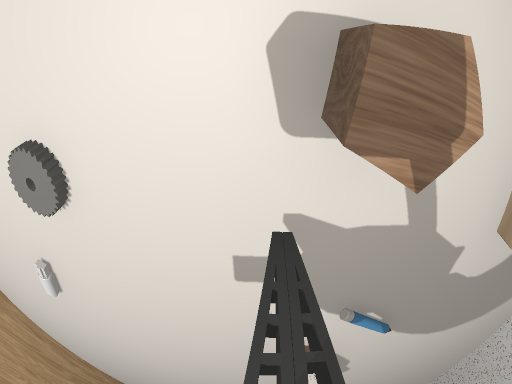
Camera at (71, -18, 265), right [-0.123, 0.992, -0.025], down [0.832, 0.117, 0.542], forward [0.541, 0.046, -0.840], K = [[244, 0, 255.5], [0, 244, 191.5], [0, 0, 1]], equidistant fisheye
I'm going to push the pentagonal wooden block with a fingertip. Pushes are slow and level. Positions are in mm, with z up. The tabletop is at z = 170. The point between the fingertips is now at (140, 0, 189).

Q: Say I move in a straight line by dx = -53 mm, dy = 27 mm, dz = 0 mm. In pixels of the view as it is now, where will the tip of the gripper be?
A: (384, 128)

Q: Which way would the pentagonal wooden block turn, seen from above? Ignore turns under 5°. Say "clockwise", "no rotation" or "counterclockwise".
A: no rotation
